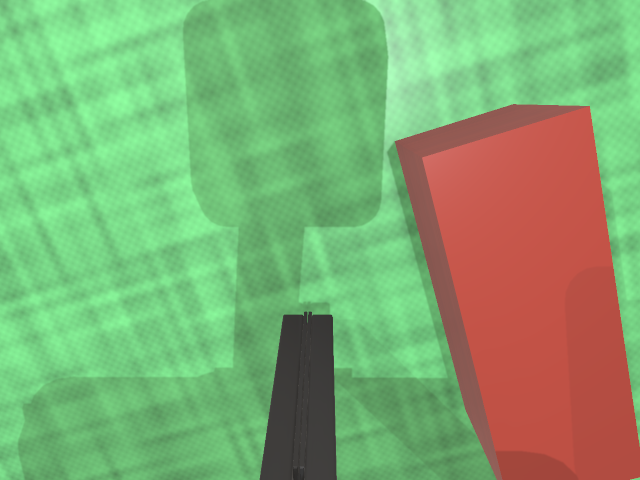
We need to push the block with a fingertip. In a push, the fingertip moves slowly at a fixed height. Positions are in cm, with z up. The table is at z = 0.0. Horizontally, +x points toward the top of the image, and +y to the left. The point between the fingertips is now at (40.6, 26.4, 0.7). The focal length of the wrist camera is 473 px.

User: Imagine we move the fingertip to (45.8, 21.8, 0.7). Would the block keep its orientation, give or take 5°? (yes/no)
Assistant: no
